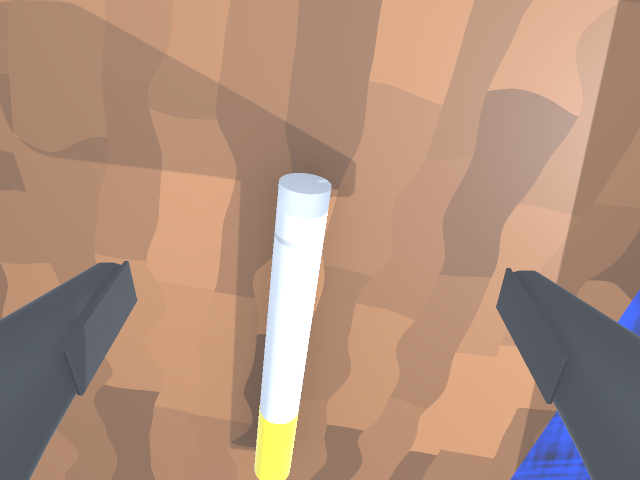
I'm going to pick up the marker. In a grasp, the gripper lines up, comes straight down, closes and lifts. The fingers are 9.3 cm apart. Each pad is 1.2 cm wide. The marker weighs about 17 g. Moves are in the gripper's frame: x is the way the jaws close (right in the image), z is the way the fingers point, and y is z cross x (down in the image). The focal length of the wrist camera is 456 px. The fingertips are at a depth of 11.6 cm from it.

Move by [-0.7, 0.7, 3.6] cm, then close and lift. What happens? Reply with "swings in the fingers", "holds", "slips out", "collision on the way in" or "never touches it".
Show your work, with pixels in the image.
Open fingertips: [156, 235] and [439, 240]
Their height above the table: 0.6 cm
Way in: clear.
The fingers overlap it by 1.0 cm from their tips.
Width at the pads: 1.6 cm
Once gripped, the pads press on it head-on.
Weight: about 17 g
Center of mass: [285, 354], 5.0 cm horizontally from the middle of where it's gripped
The pads can hold that.
Answer: holds
